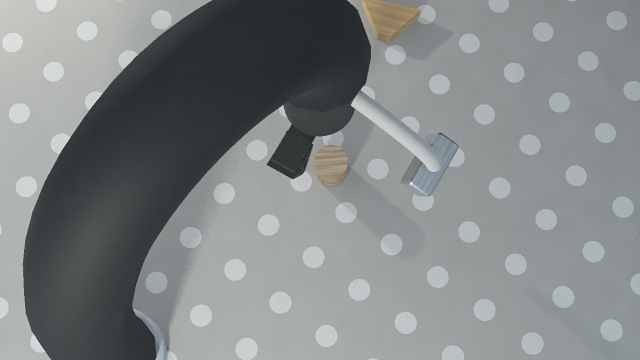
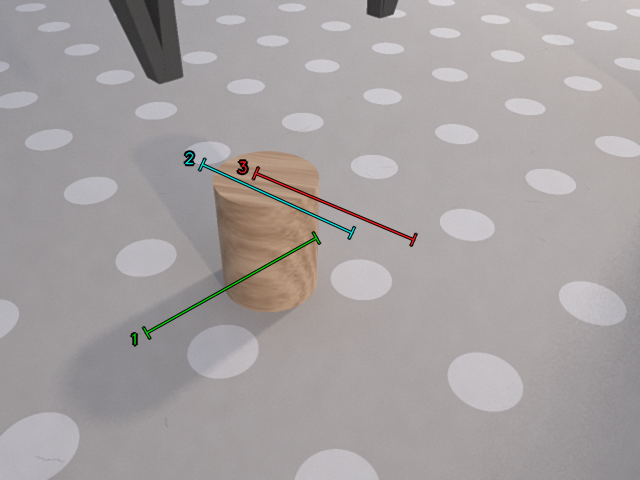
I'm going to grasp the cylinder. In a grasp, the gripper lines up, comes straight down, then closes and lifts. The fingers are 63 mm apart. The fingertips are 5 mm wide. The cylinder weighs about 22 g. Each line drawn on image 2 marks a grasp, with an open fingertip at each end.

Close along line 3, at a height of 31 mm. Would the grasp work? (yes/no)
no
